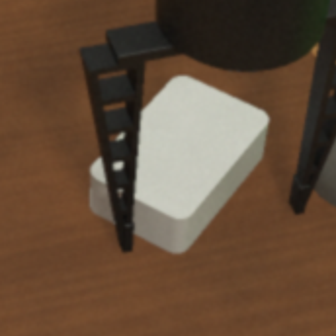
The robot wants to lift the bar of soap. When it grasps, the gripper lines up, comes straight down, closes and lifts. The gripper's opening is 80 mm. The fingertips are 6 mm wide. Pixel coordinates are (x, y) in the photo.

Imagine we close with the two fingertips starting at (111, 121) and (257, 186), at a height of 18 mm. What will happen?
It's held firmly, and lifts cleanly.
